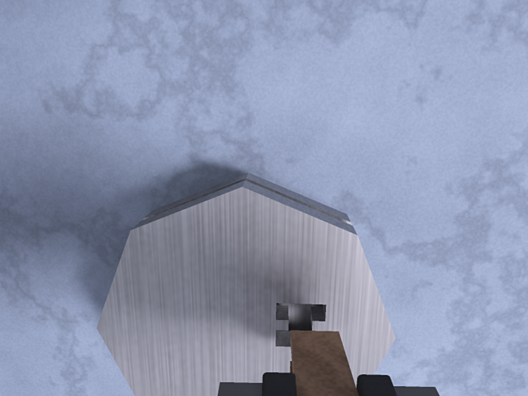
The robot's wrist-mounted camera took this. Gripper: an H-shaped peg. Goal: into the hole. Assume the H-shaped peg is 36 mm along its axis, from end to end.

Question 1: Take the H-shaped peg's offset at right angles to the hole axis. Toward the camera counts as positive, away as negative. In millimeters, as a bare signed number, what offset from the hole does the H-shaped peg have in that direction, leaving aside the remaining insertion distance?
-1
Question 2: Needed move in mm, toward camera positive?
1 mm
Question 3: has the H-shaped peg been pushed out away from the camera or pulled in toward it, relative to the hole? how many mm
pushed out away from the camera, 1 mm
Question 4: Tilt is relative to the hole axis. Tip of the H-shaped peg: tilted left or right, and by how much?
Left by 2°
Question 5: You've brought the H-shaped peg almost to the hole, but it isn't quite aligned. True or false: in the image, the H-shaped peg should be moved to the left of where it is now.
True
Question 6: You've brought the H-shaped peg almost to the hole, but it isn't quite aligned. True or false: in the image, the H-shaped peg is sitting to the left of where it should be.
False
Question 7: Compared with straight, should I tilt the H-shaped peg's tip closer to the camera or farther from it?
Closer to the camera.
